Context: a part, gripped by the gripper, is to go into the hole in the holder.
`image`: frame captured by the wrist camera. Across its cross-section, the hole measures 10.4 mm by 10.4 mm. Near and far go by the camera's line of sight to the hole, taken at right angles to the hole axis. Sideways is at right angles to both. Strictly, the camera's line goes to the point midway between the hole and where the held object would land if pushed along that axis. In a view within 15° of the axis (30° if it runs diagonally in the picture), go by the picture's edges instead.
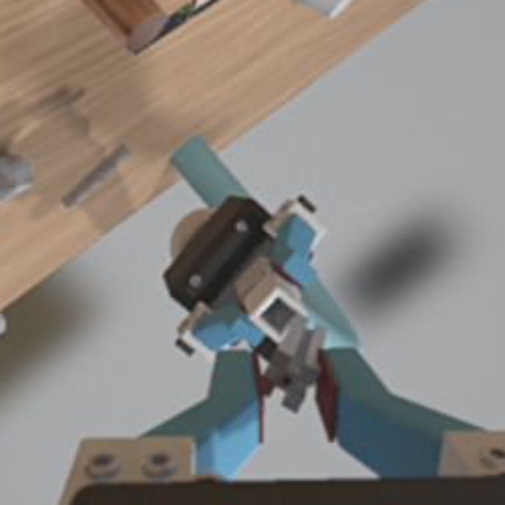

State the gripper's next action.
Swing the part's tail end 7° right and 18° farther from the camera, pivoting on its leading end. Roll it 14° clockwise, as seen from its tail end. Shift the part 5.4 mm left and 1.0 mm farther from the camera. Then guide it straight in.

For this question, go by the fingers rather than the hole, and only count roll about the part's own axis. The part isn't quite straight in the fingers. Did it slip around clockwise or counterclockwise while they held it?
It slipped around clockwise, 29 degrees.

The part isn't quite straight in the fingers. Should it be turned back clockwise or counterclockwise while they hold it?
It should be turned back counterclockwise, 29 degrees.
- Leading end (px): (305,334)
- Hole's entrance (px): (278,315)
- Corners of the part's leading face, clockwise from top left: (299,313), (326,328), (311,355), (284,339)
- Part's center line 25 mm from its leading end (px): (300,346)
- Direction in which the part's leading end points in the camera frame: [0.19, -0.08, 0.98]
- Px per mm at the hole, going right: 2.7
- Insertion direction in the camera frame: [-0.06, -0.30, 0.95]
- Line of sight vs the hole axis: 21°
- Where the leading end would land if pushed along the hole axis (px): (290,306)
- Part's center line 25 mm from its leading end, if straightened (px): (322,366)
